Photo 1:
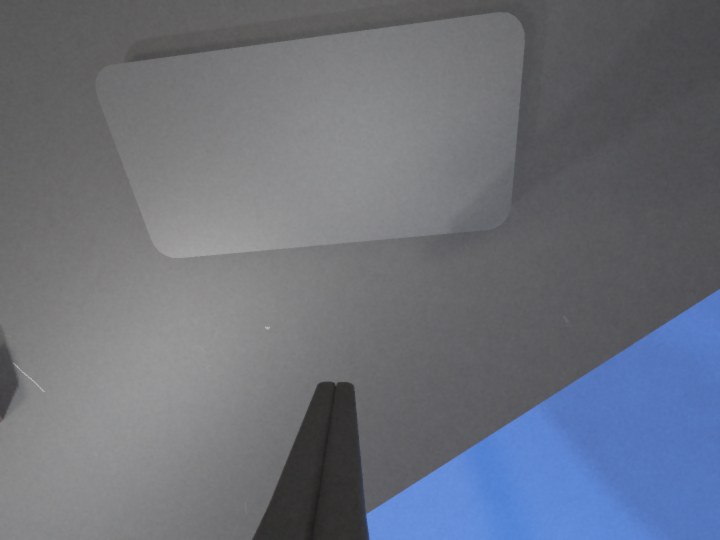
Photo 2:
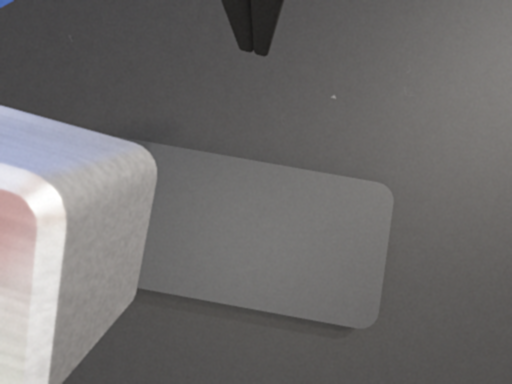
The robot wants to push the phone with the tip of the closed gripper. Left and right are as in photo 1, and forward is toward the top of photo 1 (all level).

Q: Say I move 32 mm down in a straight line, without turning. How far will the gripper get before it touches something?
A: All the way
